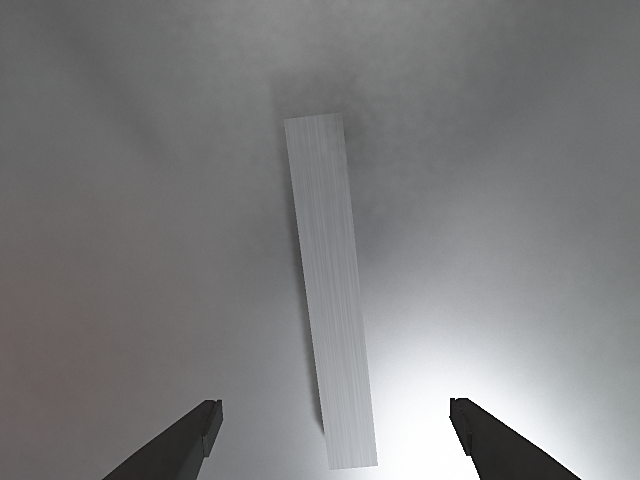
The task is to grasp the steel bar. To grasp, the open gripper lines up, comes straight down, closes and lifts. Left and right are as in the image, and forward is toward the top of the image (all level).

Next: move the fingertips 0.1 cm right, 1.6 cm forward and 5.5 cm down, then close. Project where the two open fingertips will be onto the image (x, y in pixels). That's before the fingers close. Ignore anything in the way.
(254, 298) and (419, 295)

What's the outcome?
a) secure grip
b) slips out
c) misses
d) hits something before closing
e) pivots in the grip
a
